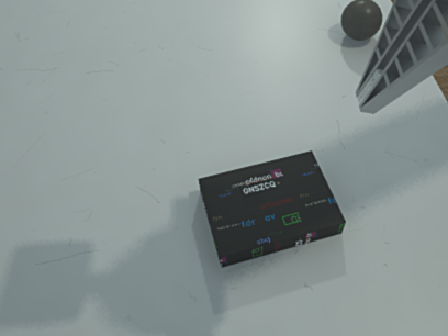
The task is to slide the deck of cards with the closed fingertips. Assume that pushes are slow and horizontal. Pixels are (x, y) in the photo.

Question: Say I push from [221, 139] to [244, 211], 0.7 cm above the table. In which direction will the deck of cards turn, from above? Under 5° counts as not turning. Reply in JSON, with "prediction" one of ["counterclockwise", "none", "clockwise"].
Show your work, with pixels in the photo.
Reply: In the photo, it goes mostly down.
The center of mass is at [269, 205].
The push's line passes left of the center of mass.
Pushing down, left of the center of mass, turns it counterclockwise.
Answer: {"prediction": "counterclockwise"}
